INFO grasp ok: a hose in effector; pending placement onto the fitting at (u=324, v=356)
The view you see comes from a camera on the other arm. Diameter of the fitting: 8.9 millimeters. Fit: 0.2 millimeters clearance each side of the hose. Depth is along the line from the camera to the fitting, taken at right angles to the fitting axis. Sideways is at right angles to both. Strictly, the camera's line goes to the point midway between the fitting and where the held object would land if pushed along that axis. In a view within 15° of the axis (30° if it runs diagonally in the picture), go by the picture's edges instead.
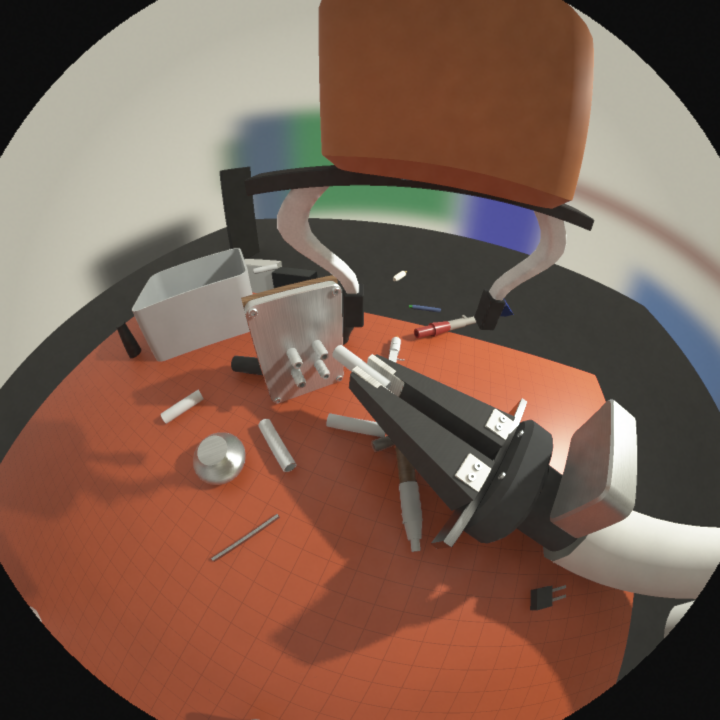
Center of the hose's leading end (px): (337, 351)
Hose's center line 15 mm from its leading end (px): (351, 361)
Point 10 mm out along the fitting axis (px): (329, 364)
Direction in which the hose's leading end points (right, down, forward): [-0.74, -0.54, 0.41]
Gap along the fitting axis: 3 mm
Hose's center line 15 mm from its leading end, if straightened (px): (345, 362)
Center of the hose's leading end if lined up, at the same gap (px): (326, 359)
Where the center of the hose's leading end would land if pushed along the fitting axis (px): (335, 349)

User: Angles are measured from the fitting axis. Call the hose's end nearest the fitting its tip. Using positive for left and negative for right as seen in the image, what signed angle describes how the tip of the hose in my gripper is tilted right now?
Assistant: 15.0°

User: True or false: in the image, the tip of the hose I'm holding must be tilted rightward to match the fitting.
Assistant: True

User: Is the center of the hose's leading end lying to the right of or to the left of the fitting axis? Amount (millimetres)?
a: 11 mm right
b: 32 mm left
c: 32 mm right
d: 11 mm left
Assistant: a

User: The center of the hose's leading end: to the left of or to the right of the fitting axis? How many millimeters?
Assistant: 11 mm right

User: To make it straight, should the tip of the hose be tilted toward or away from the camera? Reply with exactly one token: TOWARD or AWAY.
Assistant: AWAY

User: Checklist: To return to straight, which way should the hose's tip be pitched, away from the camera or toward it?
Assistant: The tip should be pitched 14.4° away from the camera.
